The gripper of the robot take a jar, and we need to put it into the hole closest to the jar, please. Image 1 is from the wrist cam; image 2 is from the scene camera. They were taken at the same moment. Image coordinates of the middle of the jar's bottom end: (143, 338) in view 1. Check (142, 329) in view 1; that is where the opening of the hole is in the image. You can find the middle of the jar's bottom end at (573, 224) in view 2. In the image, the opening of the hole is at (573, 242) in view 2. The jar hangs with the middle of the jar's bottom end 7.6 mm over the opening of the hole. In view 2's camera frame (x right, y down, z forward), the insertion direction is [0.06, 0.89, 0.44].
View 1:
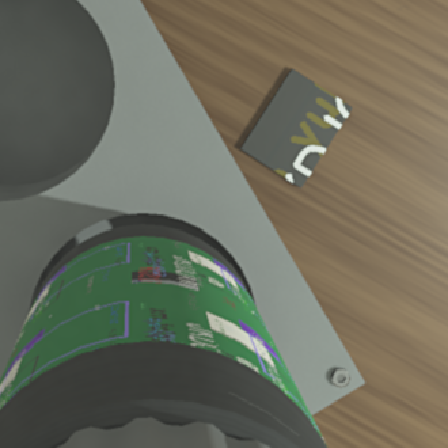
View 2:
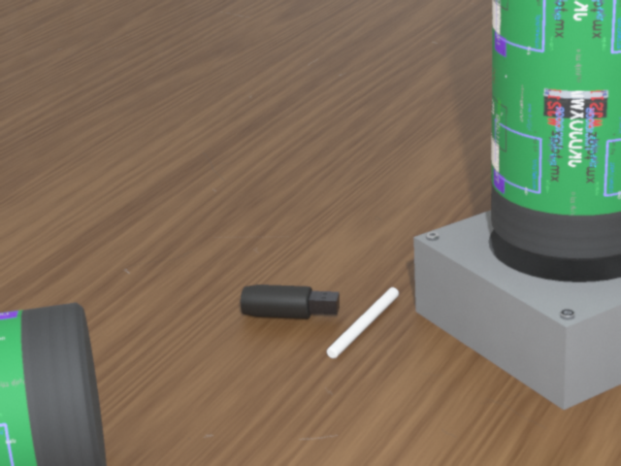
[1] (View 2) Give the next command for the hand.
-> It's lined up and straight, so guide it straight in.

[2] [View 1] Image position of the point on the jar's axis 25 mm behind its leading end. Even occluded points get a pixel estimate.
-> (144, 368)

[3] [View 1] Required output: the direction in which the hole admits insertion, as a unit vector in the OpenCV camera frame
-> [-0.02, 0.02, 1.00]

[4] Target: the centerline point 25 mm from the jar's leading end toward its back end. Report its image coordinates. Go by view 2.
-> (575, 167)

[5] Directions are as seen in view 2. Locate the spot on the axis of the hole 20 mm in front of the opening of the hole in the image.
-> (574, 196)

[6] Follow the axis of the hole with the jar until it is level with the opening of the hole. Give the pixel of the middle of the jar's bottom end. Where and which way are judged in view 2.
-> (572, 242)

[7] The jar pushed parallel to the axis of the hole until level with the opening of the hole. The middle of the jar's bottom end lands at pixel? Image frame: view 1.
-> (142, 329)
